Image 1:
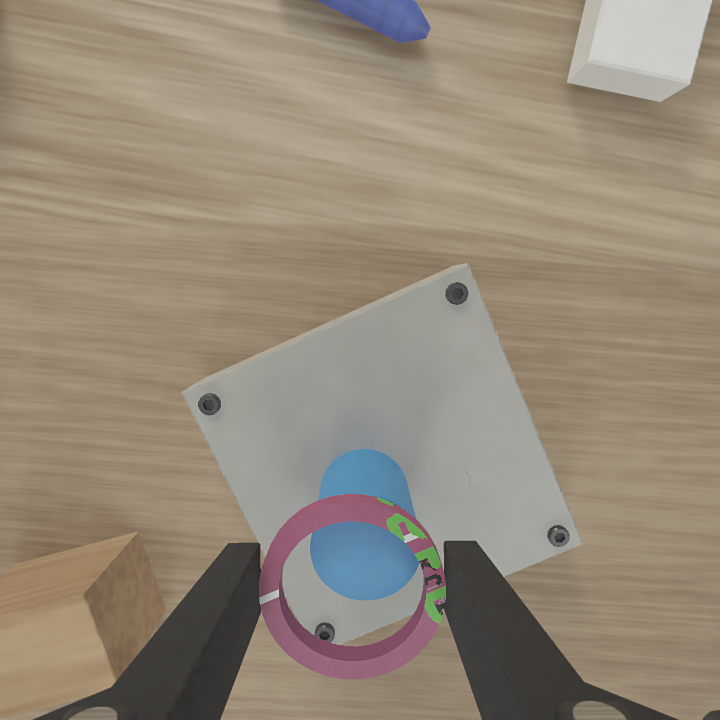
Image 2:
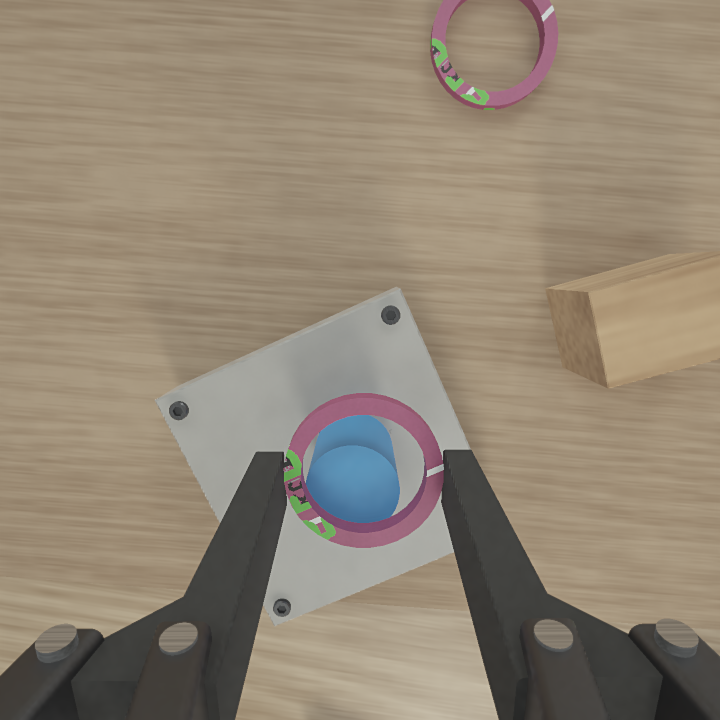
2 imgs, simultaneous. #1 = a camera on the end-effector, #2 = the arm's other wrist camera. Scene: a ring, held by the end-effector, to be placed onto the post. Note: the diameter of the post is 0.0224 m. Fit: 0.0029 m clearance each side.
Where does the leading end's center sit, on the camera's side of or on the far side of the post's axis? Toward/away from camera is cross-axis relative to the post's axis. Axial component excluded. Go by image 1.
Far side
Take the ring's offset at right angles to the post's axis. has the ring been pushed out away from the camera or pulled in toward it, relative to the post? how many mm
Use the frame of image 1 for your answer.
pushed out away from the camera, 6.2 mm
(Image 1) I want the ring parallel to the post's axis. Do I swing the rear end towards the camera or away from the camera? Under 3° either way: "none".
none
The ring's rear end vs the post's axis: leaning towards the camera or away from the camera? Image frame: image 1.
Towards
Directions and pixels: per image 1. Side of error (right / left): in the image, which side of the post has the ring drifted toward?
Left
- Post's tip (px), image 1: (365, 548)
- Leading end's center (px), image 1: (352, 580)
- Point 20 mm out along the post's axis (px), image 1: (368, 610)
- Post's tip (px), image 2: (352, 490)
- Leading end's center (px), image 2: (363, 467)
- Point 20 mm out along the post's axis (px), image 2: (350, 532)
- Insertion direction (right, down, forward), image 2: [0.00, -0.16, 0.99]
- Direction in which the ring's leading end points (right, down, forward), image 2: [-0.01, -0.20, 0.98]
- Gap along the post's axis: 0.9 mm
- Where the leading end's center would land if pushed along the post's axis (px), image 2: (363, 465)
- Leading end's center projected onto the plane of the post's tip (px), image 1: (352, 577)
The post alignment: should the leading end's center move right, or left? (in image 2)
Left
